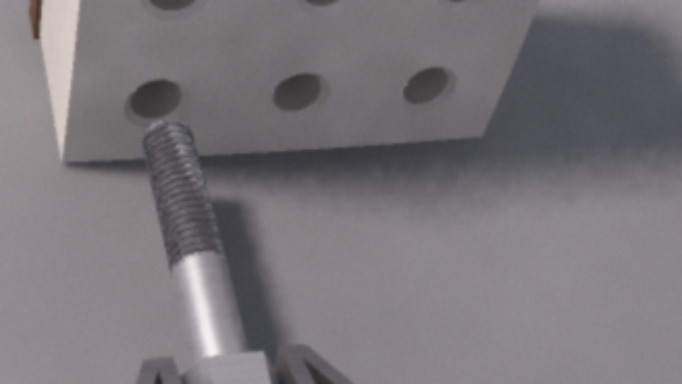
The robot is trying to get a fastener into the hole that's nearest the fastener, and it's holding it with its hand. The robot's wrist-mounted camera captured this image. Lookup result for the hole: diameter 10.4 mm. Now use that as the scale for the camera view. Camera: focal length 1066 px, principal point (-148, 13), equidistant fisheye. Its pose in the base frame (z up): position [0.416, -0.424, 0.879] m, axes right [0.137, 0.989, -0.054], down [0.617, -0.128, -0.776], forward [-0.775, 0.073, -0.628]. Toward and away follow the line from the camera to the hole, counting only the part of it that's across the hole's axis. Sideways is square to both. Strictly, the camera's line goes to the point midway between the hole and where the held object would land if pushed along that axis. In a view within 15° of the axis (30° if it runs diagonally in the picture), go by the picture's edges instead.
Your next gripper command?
It's lined up and straight, so push it straight in.

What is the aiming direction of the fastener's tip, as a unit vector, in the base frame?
[-0.99, 0.16, 0.01]

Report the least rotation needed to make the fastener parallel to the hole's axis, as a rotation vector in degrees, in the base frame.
[0, 0, 0]

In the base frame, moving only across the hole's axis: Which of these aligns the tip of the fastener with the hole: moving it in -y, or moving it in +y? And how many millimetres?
-y, 0.1 mm

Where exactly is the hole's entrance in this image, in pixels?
(157, 104)

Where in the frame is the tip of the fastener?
(166, 136)

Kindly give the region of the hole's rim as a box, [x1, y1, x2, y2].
[131, 84, 183, 123]

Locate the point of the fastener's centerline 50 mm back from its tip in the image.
(220, 362)

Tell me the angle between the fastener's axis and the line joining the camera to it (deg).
48°

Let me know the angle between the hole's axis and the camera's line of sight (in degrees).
46°

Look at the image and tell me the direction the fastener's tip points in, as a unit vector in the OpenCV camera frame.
[0.02, -0.63, 0.77]

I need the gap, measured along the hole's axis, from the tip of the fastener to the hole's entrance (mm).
8.6 mm

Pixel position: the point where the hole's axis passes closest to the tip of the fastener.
(165, 135)

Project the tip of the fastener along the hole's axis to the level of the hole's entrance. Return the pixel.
(157, 104)
